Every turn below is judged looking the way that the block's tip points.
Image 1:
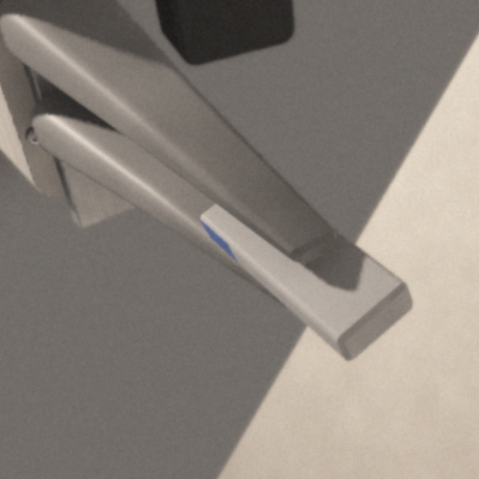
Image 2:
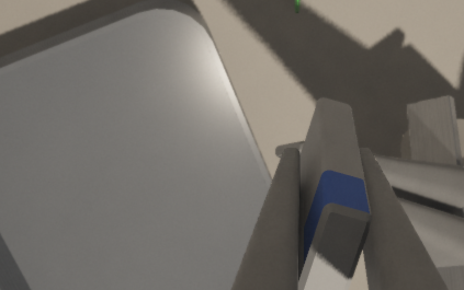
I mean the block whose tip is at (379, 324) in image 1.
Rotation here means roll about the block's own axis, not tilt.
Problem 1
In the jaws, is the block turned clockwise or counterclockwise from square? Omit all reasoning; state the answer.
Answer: clockwise
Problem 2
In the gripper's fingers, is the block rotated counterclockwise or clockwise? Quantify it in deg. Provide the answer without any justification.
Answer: clockwise, 16.7°
